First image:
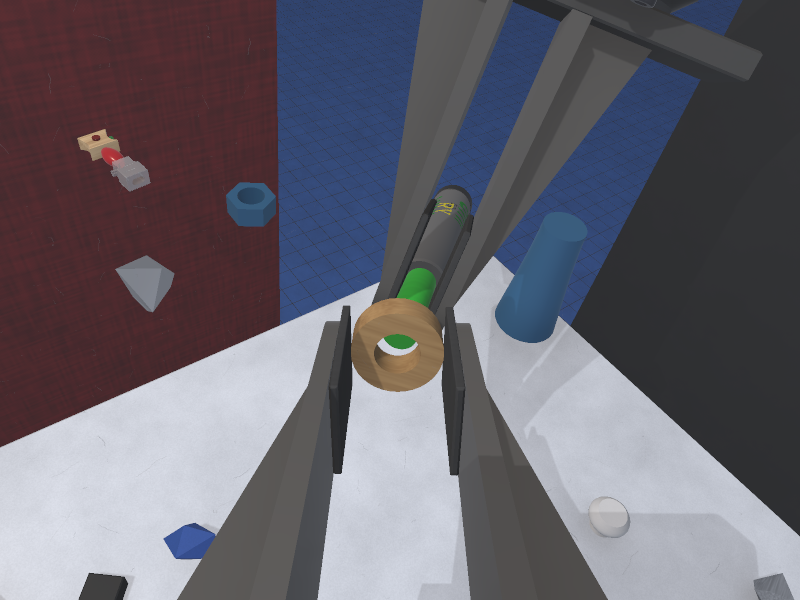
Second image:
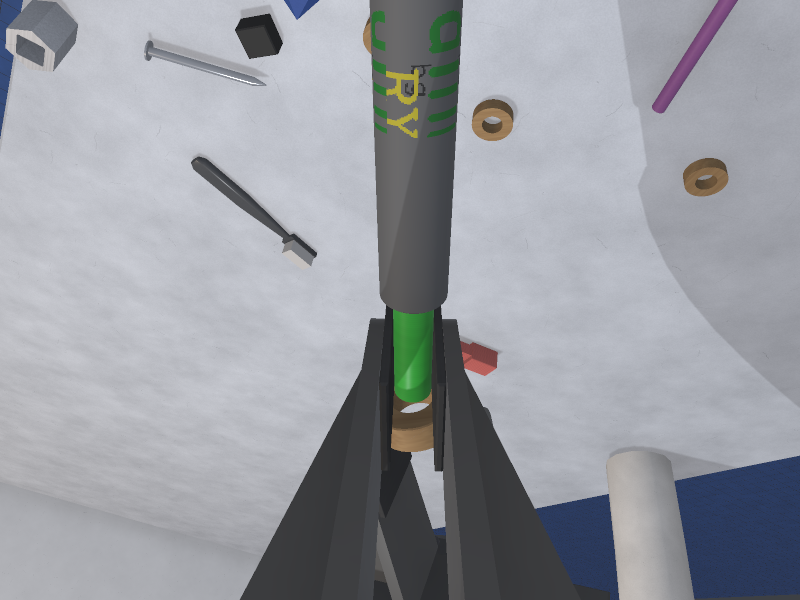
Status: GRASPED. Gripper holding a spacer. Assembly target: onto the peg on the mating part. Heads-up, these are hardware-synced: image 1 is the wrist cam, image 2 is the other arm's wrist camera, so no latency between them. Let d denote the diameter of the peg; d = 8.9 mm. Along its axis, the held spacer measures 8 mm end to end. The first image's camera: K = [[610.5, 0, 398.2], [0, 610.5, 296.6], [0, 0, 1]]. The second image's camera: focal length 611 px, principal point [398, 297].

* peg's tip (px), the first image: [399, 333]
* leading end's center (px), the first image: [397, 336]
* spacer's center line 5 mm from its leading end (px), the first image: [397, 348]
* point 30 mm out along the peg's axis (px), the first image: [368, 409]
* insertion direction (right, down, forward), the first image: [0.21, -0.46, 0.86]
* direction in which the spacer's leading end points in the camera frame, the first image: [0.01, -0.47, 0.88]
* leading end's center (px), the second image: [412, 396]
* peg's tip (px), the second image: [412, 388]
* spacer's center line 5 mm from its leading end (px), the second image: [415, 411]
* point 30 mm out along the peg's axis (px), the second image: [412, 465]
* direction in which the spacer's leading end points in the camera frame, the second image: [-0.20, -0.81, -0.55]
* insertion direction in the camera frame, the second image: [-0.01, -0.79, -0.62]
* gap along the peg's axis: 2.2 mm
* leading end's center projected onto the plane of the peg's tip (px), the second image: [412, 390]
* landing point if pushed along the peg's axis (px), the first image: [399, 332]

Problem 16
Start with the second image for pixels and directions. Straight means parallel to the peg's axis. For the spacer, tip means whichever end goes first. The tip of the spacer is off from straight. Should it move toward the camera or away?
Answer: toward

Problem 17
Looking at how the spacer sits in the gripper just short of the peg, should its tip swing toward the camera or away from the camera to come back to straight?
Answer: Its tip should swing 4° toward the camera.

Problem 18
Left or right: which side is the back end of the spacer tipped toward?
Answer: Right

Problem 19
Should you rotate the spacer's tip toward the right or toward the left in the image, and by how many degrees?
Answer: Toward the right, 11°

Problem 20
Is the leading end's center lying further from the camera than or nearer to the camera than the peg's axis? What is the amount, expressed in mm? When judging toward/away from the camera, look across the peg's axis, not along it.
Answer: nearer, 0.5 mm

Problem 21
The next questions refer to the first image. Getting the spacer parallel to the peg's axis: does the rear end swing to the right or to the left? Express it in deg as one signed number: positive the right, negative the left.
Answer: -11

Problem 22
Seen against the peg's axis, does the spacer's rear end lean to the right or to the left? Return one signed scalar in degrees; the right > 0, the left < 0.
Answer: 11
